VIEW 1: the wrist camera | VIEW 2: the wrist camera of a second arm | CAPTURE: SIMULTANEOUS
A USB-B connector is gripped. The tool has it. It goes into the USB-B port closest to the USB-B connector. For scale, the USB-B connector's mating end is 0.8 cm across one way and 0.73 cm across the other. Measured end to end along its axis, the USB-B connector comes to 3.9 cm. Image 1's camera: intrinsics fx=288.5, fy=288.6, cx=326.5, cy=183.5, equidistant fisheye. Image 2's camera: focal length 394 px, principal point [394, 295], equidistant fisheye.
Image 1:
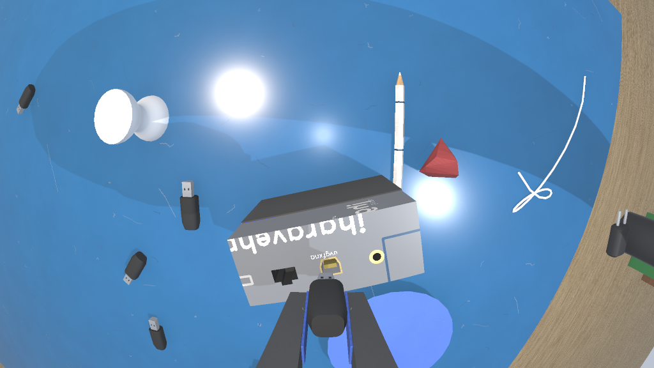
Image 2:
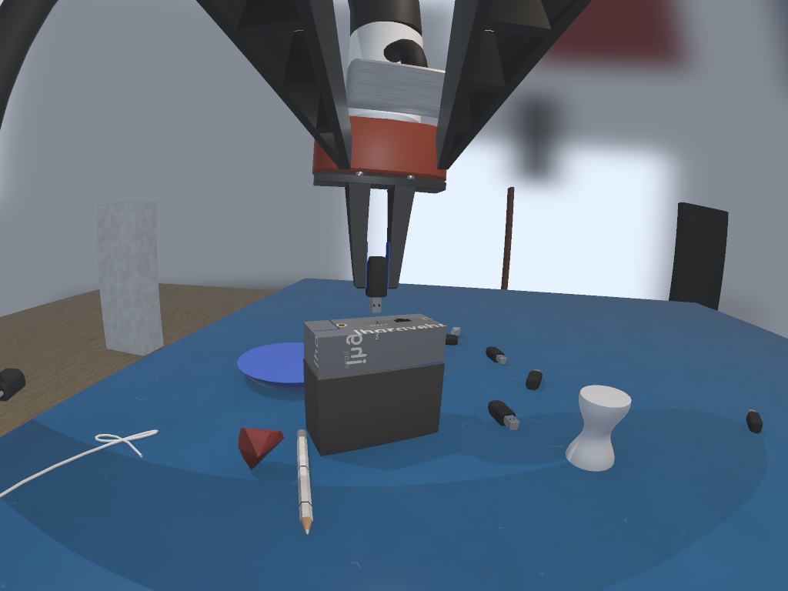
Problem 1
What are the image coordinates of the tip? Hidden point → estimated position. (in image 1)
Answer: [325, 279]

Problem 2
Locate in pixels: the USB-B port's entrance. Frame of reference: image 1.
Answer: [330, 266]

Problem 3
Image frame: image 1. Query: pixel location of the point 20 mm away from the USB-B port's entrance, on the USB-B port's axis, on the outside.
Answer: [331, 287]

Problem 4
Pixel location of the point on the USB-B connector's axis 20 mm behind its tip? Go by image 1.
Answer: [326, 300]

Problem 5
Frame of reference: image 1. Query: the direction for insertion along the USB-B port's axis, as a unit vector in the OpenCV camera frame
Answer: [-0.01, -0.17, 0.99]

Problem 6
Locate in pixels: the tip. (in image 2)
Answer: [375, 311]

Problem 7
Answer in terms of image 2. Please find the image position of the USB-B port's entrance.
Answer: [372, 322]

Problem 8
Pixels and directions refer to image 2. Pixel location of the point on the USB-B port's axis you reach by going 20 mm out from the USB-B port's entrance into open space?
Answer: [373, 294]

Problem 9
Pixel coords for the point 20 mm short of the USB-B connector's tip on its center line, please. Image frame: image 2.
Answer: [376, 284]

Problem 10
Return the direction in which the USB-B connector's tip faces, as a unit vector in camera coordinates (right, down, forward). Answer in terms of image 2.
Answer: [-0.05, 0.97, 0.25]

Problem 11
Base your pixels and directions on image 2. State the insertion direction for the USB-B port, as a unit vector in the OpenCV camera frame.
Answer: [-0.04, 0.98, 0.19]

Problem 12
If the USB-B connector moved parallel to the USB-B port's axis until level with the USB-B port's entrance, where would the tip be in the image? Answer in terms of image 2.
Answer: [375, 321]

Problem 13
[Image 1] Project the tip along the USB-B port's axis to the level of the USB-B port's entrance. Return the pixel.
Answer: [325, 272]

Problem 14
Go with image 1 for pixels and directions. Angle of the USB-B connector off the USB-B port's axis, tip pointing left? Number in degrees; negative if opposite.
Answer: 1

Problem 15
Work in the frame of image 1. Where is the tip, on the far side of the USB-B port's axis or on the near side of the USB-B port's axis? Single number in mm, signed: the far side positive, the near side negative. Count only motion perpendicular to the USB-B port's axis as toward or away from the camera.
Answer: 3.2

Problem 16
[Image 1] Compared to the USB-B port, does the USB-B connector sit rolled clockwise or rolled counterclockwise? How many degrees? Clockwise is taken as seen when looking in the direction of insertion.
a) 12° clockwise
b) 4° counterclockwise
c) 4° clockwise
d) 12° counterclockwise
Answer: a

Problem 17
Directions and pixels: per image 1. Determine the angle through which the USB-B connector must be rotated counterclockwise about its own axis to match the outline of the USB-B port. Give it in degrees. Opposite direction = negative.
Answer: 12

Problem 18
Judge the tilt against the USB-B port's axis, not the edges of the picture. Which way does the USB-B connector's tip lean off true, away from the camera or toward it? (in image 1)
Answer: Away

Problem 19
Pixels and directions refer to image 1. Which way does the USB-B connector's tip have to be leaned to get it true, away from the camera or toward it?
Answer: Toward
